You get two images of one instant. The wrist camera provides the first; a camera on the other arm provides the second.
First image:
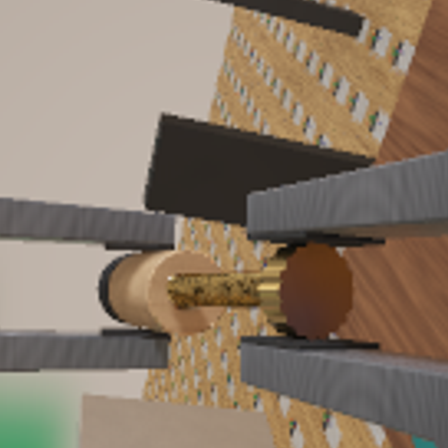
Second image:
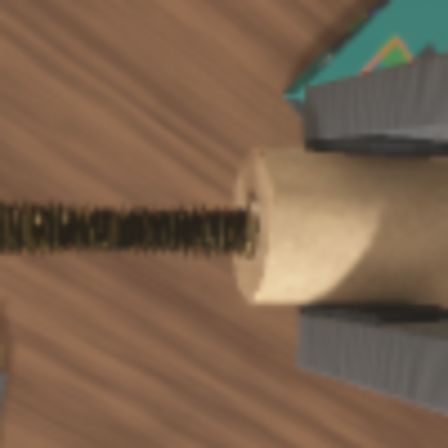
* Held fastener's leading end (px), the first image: [179, 289]
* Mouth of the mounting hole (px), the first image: [188, 292]
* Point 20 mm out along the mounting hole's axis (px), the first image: [221, 295]
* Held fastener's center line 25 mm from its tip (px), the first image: [234, 290]
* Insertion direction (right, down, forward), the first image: [-0.45, -0.03, 0.89]
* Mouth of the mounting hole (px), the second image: [249, 225]
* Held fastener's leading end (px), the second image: [250, 231]
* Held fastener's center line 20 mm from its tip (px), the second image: [105, 229]
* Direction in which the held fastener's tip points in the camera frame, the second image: [0.98, 0.01, 0.18]
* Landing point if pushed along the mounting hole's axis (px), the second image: [254, 231]
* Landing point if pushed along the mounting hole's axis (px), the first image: [178, 289]
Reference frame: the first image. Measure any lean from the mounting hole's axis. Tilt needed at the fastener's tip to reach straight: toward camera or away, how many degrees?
Away, 8.0°
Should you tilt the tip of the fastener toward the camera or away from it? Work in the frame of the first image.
away
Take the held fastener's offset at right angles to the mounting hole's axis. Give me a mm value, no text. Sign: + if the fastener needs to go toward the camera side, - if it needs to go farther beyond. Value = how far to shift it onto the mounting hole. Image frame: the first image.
-2.9
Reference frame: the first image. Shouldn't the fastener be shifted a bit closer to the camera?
No
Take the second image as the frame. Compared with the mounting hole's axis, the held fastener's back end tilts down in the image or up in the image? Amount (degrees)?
1.0° down
